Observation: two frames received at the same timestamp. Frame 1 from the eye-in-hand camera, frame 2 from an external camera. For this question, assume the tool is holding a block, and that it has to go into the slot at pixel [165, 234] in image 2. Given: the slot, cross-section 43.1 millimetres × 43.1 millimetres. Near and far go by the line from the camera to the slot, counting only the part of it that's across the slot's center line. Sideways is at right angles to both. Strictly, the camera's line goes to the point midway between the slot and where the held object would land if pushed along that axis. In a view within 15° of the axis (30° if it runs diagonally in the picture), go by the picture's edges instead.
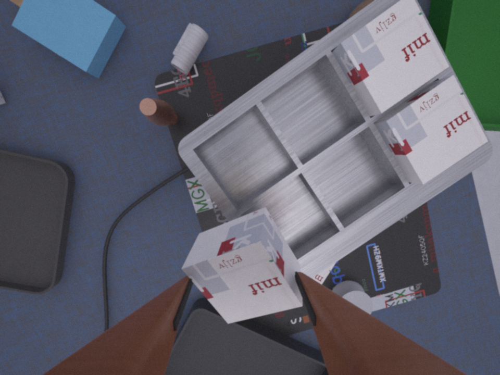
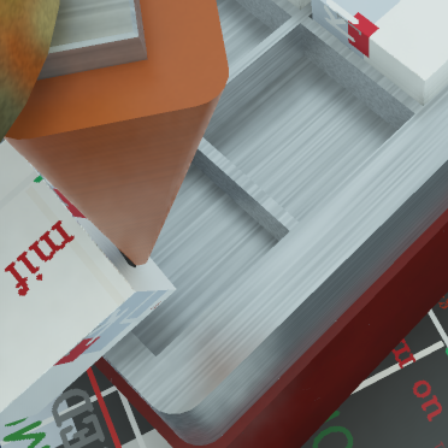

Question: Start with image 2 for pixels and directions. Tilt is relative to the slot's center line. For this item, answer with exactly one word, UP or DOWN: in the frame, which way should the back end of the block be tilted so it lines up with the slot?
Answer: UP

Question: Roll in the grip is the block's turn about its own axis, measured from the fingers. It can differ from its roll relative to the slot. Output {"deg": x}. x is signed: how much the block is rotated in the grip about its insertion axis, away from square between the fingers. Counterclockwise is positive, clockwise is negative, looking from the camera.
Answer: {"deg": 29}

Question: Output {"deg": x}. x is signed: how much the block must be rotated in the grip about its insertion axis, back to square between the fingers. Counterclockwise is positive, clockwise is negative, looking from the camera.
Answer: {"deg": -29}

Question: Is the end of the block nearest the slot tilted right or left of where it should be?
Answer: right

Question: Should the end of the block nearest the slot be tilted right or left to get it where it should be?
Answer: left

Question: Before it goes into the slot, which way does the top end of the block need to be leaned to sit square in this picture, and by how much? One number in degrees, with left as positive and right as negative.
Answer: -6°

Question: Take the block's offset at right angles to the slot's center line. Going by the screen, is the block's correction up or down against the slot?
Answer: The correction is up on the screen.

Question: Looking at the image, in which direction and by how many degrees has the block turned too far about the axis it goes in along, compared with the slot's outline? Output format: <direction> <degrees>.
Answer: clockwise 6

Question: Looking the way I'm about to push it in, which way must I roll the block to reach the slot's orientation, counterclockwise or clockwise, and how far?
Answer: Counterclockwise, 6°.

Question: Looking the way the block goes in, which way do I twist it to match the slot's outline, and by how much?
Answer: Counterclockwise, 6°

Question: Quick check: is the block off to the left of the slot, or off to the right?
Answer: It's off to the left.
